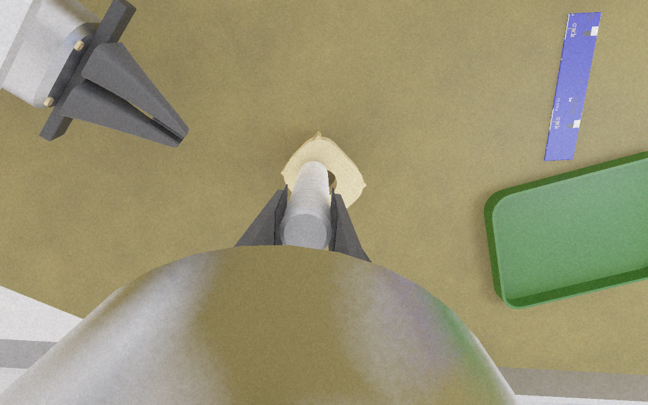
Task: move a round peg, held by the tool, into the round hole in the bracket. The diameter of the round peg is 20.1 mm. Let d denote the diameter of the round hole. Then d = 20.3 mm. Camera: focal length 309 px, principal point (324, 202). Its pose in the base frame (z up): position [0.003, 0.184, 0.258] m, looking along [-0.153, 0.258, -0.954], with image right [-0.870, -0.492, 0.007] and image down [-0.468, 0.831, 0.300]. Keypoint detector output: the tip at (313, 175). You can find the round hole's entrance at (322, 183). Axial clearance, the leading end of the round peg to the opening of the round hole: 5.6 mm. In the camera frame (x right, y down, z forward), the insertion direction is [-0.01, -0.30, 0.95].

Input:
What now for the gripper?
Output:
Shift the round peg 6.5 mm right and 7.2 mm toward the bottom of the picture. Then guide it straight in.

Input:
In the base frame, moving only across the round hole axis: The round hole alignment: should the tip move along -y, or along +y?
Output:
+y

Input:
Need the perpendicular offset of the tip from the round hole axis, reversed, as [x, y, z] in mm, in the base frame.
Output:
[-9.2, 3.1, 0.0]

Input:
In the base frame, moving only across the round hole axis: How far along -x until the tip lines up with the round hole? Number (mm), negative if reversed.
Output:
9.2

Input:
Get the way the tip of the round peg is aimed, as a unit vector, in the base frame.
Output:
[0.00, 0.00, -1.00]

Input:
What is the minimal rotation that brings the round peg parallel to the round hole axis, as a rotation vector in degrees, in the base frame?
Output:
[0, 0, 0]
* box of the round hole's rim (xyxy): [308, 169, 336, 196]
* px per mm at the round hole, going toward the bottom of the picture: 1.4
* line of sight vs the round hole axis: 14 deg
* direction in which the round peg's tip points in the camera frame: [0.00, -0.30, 0.95]
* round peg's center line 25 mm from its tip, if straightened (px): (312, 183)
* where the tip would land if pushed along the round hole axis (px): (313, 173)
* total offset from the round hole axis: 9.7 mm
